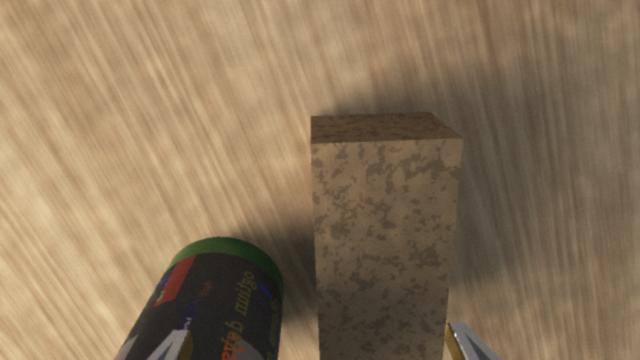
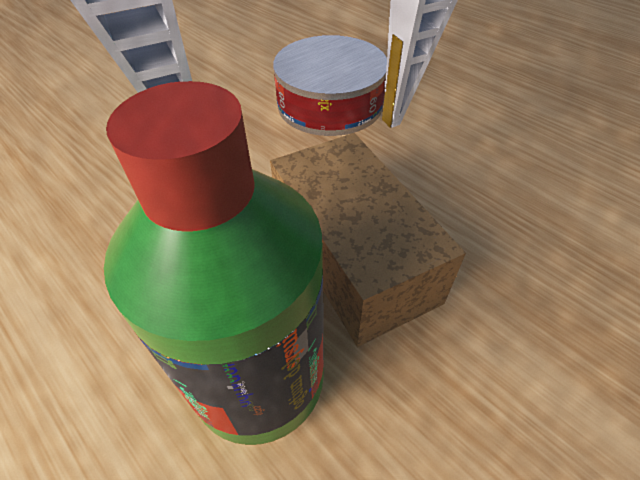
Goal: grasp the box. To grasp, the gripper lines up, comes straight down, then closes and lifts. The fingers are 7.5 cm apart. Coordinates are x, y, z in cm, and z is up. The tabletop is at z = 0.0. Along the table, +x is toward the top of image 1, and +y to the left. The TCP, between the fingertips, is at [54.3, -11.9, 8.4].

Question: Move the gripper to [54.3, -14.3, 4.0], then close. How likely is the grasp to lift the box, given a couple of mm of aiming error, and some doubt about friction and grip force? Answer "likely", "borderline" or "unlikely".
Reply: likely

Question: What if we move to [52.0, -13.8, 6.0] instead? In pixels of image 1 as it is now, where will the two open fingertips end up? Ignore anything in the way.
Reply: [267, 340] and [470, 335]

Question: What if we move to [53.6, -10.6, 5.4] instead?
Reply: [180, 295] and [383, 289]

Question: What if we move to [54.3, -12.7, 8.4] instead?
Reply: [217, 338] and [470, 331]

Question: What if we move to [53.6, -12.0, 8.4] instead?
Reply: [199, 357] and [447, 350]

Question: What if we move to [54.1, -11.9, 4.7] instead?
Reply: [218, 272] and [416, 267]
